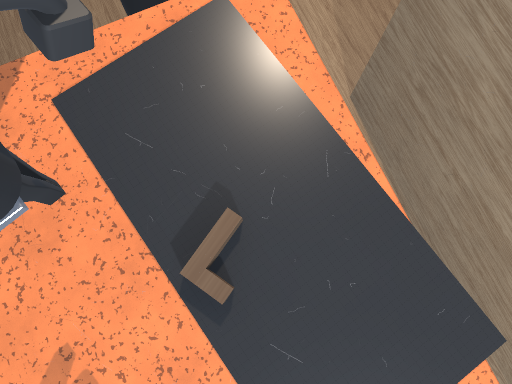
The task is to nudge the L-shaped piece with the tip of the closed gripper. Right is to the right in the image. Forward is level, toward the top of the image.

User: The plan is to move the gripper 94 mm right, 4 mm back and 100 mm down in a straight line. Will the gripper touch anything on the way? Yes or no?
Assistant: No
